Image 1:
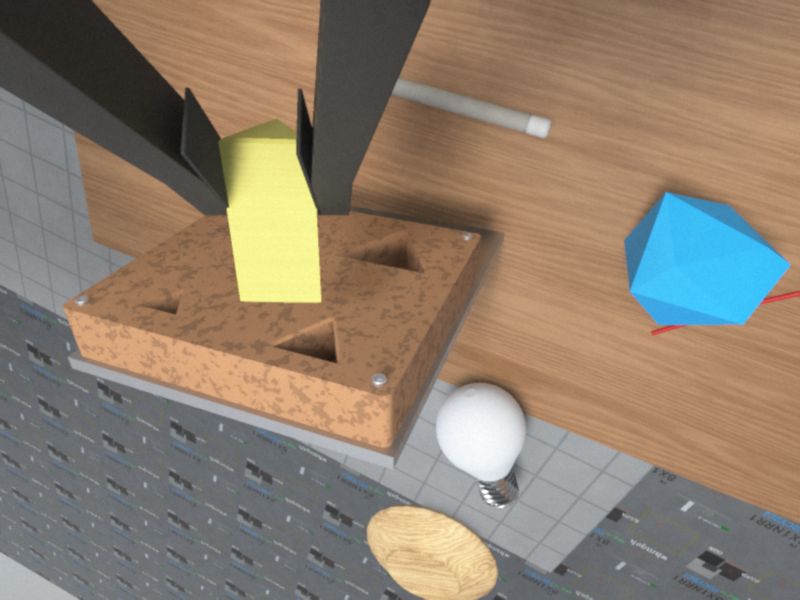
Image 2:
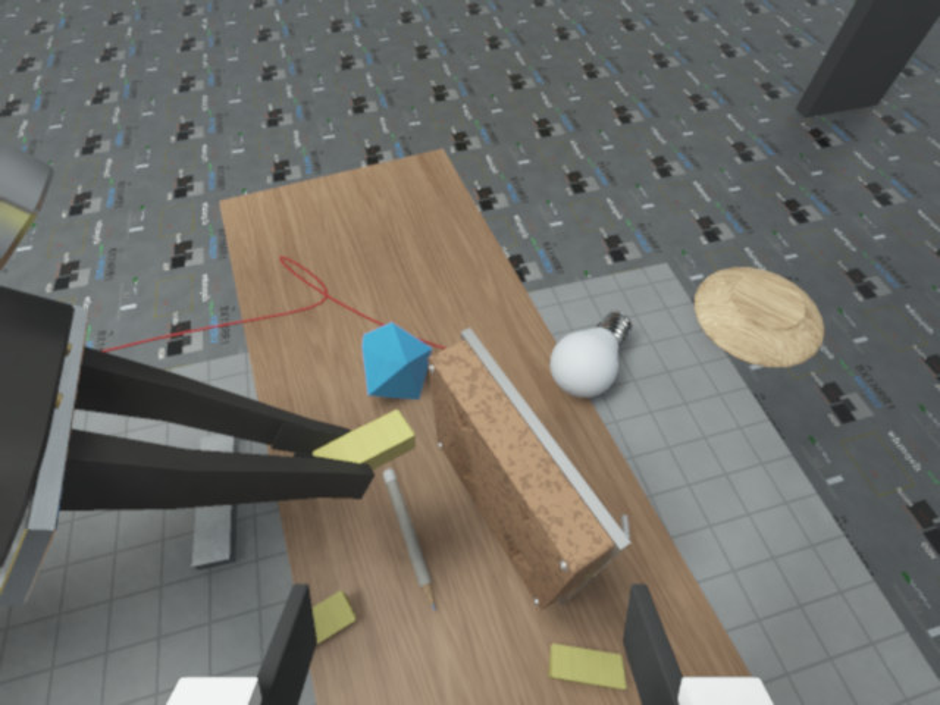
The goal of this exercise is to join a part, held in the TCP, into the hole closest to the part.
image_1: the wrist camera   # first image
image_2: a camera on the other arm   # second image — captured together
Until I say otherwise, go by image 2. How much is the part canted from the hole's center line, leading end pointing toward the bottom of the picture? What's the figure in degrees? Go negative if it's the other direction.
1.1
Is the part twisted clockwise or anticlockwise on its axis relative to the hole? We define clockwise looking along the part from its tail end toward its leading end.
Anticlockwise
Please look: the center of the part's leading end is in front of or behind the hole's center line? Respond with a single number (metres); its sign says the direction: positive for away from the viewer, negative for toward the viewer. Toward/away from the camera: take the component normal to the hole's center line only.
-0.0129
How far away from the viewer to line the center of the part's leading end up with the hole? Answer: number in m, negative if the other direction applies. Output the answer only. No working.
0.0129
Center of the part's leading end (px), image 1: (284, 291)
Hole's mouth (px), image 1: (314, 340)
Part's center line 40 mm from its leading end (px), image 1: (271, 153)
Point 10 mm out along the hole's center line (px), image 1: (312, 315)
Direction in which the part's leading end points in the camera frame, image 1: [-0.04, 0.83, 0.56]
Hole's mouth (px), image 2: (460, 417)
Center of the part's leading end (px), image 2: (409, 430)
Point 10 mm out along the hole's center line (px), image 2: (443, 426)
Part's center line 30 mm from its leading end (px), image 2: (352, 459)
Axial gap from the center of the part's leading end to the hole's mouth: 0.0280 m
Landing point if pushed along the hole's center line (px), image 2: (459, 403)
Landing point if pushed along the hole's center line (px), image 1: (293, 367)
